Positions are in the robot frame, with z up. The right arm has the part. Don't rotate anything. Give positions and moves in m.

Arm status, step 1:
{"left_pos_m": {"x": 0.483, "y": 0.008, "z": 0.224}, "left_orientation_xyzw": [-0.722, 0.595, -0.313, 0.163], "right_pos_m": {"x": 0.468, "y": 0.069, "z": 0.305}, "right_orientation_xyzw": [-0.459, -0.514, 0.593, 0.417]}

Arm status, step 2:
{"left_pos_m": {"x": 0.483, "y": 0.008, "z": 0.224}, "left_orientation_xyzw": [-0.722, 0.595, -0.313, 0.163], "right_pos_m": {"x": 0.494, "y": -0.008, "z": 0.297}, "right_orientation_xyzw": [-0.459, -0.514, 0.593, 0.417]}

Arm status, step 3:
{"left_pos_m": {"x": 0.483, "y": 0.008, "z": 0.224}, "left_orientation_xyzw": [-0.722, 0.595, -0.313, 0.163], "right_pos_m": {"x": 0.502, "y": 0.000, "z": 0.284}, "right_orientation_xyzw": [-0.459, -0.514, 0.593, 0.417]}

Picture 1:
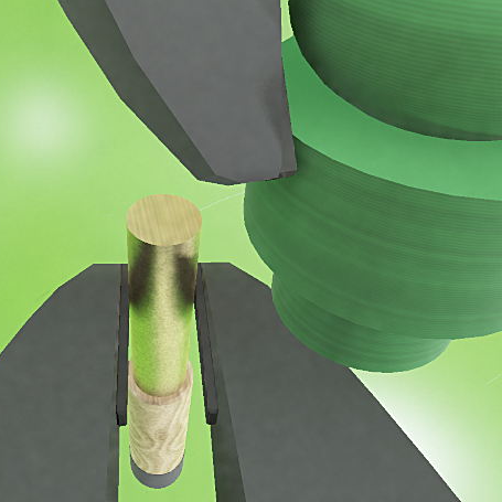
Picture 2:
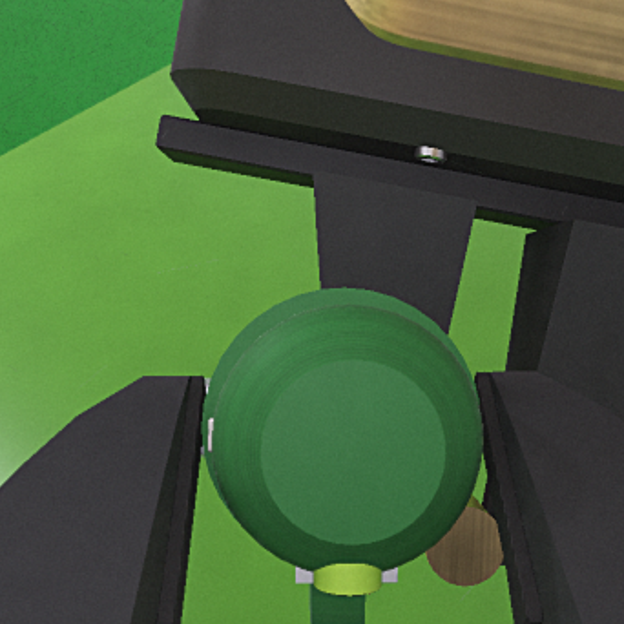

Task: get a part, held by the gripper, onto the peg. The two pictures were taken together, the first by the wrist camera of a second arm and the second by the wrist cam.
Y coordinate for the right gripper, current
0.000 m

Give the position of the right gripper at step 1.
{"x": 0.468, "y": 0.069, "z": 0.305}
